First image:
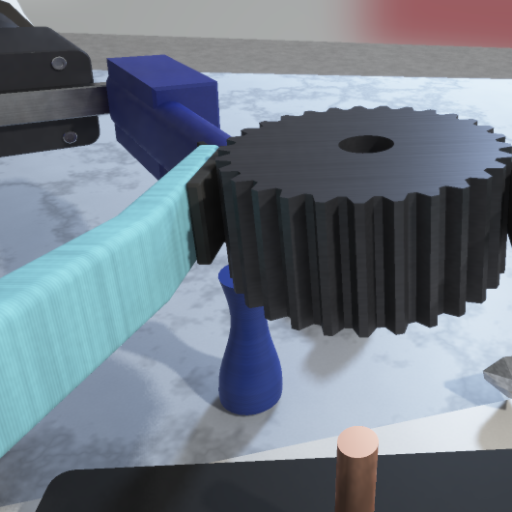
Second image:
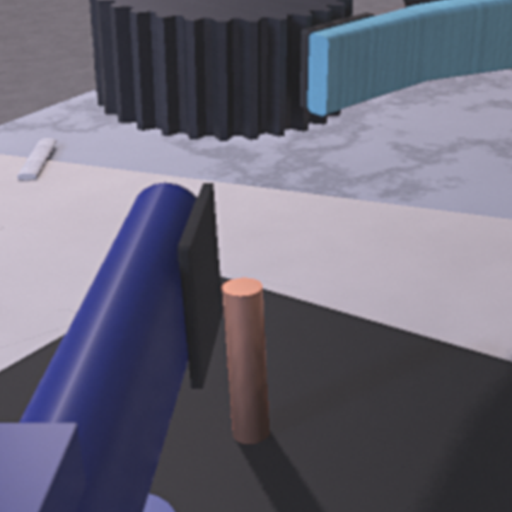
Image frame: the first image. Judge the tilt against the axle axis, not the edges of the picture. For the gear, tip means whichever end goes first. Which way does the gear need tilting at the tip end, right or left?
Left

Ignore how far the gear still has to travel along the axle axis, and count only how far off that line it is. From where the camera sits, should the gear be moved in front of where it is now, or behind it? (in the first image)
in front
